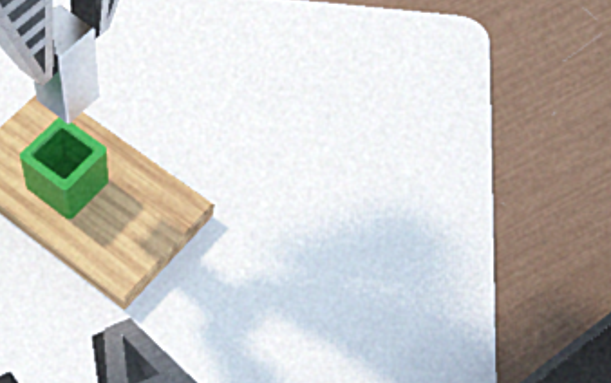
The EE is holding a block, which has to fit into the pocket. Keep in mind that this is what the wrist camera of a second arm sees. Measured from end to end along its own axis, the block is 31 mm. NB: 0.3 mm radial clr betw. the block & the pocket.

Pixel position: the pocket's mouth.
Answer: (63, 152)
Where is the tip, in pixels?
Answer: (68, 98)
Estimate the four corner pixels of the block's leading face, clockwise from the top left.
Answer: (37, 100), (67, 74), (98, 96), (68, 123)
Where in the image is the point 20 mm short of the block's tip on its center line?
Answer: (62, 56)
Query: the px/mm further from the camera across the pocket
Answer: 2.4
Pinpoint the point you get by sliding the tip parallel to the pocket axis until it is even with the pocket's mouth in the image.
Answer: (74, 147)
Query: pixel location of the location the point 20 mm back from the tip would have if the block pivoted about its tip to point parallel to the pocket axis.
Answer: (63, 57)
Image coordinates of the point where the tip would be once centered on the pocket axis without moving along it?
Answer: (56, 103)
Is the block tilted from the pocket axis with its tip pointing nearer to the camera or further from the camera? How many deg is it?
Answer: Nearer, 1 degree
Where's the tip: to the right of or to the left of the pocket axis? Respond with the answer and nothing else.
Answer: Right
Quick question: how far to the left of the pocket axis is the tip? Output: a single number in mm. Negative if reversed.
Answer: -4.0
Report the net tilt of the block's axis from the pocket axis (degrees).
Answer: 1 degree
